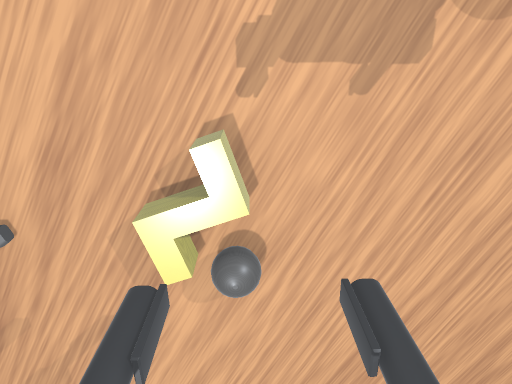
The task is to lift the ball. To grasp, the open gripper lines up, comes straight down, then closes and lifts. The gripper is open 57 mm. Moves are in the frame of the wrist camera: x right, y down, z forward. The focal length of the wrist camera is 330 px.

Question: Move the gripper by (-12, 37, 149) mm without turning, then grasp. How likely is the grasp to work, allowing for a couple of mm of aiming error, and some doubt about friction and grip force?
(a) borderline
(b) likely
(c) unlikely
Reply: b

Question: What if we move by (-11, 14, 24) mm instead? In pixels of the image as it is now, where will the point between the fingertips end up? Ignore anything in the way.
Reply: (226, 307)

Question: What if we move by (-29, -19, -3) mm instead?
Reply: (165, 235)
